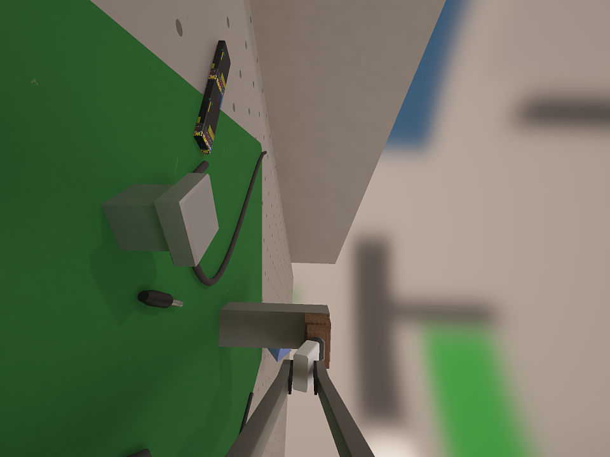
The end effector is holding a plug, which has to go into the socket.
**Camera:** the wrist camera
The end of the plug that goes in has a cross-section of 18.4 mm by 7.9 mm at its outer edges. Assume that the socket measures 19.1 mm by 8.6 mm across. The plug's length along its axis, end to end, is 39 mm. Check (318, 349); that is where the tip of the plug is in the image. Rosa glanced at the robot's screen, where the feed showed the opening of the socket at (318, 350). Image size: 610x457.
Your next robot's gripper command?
Tilt the plug's rear end 20° right and 3° to the far side, pivoting on its tip. Shift the plug 1.7 mm to the far side. Then slide it straight in.
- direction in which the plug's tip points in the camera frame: [0.36, 0.03, 0.93]
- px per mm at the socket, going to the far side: 1.3
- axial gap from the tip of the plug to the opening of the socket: 1.5 mm
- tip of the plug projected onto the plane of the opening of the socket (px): (318, 348)
